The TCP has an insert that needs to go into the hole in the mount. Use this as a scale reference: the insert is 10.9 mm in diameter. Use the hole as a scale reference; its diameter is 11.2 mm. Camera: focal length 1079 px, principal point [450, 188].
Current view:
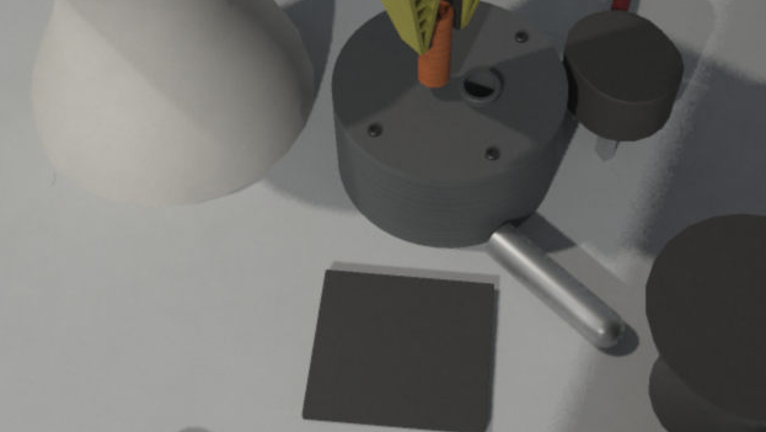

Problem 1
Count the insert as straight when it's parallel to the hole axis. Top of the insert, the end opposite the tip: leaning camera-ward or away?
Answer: Away

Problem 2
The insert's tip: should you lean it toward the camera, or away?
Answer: away

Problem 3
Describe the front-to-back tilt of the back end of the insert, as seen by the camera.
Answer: Leaning away from the camera

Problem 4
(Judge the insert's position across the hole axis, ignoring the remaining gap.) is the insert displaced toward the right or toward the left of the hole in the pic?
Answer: toward the left

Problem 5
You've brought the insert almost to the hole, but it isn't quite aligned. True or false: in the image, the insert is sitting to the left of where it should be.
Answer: True

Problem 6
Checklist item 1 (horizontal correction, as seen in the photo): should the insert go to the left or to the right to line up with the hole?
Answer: Right
